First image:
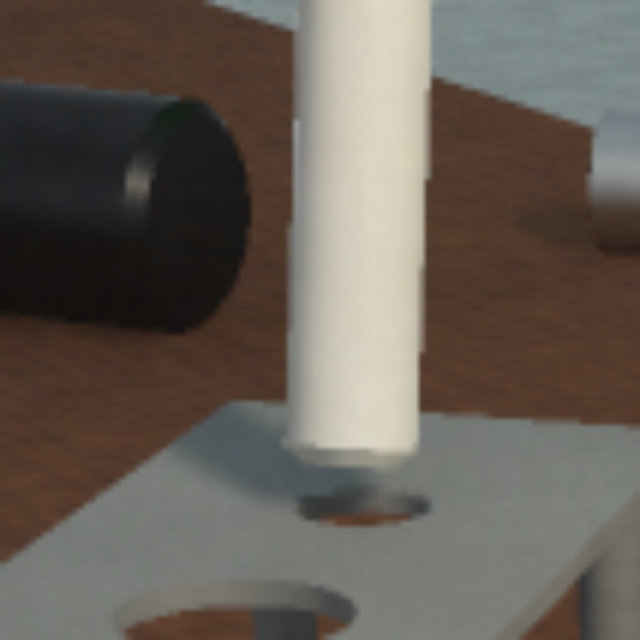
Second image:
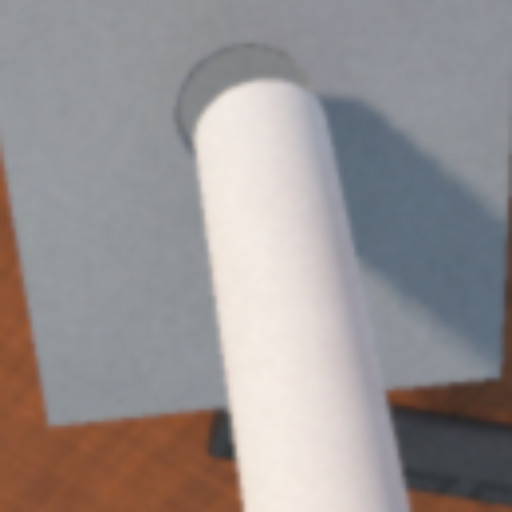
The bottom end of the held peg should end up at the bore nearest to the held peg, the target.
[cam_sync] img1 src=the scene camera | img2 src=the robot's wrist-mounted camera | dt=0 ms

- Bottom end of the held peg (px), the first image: (350, 465)
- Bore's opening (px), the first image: (363, 505)
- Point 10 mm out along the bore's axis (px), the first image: (357, 367)
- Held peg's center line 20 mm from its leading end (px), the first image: (359, 176)
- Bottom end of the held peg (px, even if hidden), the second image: (258, 123)
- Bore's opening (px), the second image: (245, 112)
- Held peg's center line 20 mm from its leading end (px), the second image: (293, 325)
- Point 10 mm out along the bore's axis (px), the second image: (257, 173)
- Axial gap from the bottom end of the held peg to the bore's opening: 0.3 cm
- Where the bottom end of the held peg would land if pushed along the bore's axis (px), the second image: (255, 106)
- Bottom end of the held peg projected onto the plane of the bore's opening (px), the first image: (352, 506)

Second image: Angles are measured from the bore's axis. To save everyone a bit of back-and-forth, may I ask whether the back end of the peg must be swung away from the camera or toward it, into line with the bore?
Toward

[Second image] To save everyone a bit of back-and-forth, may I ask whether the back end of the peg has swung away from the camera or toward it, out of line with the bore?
Away
